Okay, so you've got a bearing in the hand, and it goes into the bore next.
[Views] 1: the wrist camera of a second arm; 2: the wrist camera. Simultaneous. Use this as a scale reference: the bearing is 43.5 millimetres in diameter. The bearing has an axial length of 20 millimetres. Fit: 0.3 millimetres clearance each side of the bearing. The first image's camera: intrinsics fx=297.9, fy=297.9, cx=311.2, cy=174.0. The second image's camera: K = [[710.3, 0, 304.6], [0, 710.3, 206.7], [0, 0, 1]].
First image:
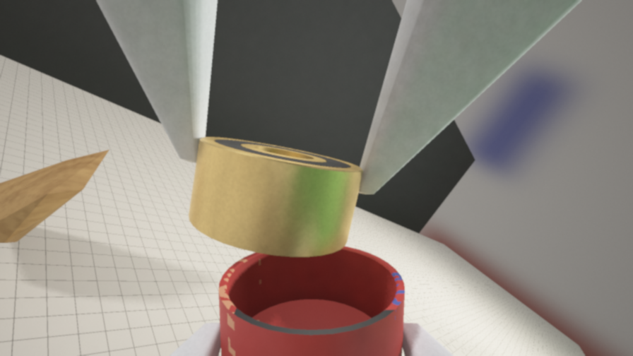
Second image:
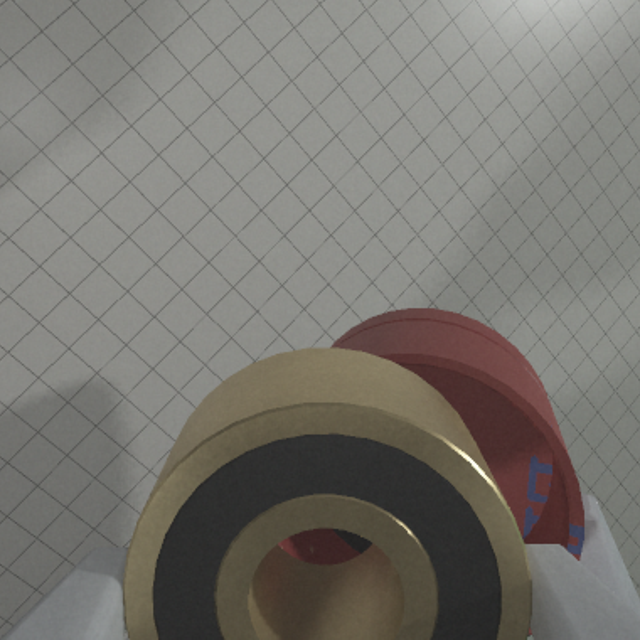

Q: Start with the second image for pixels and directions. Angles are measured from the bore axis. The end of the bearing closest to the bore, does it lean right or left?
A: It leans left.
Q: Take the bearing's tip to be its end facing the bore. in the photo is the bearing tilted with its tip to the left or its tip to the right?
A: left
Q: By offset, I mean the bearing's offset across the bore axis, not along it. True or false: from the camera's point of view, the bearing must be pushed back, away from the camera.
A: True
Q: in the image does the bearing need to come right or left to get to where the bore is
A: right
